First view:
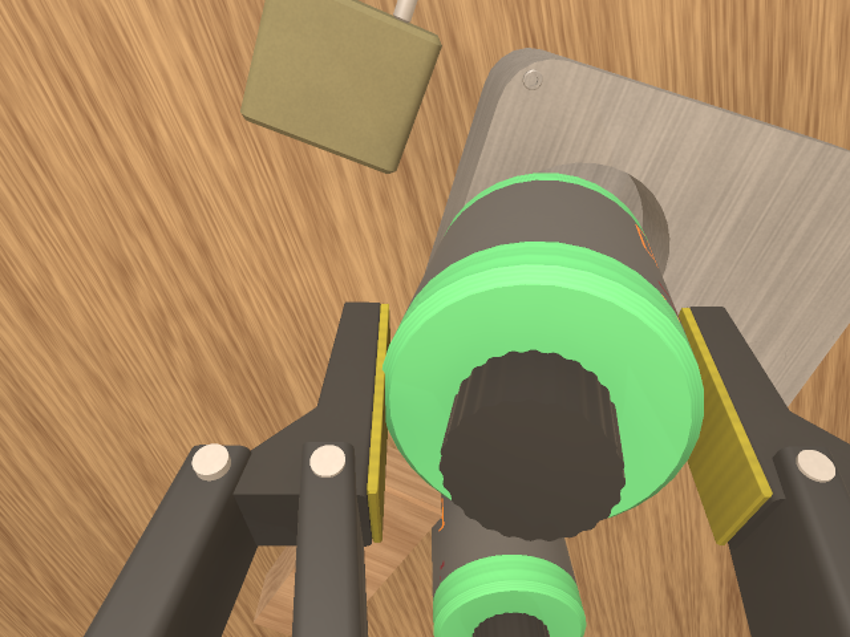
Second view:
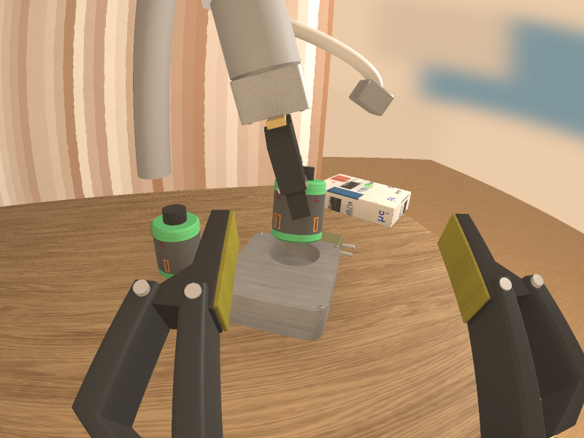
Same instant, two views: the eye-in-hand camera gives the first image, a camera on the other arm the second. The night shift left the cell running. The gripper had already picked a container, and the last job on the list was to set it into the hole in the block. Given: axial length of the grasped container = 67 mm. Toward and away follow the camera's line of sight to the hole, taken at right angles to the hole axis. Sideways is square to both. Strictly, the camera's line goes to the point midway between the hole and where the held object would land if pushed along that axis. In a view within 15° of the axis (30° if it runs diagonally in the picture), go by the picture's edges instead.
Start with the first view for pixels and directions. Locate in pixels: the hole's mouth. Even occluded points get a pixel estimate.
(570, 261)
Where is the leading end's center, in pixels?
(540, 274)
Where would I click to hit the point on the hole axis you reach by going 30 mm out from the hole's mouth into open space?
(603, 319)
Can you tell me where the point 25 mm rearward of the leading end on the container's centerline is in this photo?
(537, 325)
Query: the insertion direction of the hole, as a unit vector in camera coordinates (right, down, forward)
[-0.01, -0.48, 0.88]
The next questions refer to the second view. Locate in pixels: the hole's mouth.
(294, 252)
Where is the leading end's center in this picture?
(296, 236)
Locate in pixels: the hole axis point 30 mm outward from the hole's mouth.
(296, 223)
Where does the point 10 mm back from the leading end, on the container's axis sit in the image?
(297, 226)
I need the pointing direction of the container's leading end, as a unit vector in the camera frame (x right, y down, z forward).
[-0.07, 0.97, 0.21]
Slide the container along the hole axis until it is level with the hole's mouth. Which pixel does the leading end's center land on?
(295, 247)
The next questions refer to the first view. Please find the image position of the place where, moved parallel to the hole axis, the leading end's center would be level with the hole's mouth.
(532, 254)
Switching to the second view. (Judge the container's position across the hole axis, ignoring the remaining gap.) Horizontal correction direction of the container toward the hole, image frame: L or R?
L
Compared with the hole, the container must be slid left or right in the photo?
Left
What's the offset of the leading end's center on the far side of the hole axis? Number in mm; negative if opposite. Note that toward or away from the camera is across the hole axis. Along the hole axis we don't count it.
9.6
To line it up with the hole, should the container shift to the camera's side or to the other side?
the camera's side
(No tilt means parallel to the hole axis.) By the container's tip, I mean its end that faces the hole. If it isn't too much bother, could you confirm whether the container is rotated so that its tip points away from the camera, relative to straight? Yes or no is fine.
No
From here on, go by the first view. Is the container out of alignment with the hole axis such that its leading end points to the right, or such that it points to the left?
Right
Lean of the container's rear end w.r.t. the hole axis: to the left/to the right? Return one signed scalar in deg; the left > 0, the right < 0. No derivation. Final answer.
9
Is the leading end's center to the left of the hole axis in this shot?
Yes
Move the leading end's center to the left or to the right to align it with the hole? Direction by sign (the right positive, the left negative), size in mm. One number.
7.5
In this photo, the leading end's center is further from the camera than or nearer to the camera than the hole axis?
Nearer
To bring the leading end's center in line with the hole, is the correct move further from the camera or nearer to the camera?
Further
